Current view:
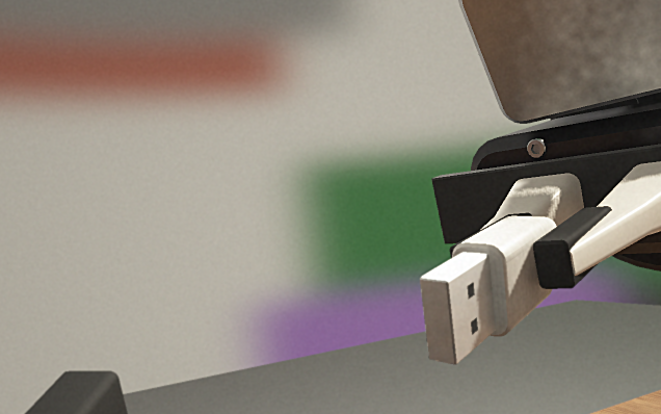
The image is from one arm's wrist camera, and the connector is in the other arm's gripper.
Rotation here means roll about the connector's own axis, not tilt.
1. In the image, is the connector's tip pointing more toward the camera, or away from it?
toward

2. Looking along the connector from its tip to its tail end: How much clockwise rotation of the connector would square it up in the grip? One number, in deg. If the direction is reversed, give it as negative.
-6

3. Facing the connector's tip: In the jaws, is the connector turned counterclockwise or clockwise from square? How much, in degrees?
6 degrees clockwise

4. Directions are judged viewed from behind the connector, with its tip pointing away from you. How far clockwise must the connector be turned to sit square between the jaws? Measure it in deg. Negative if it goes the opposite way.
6
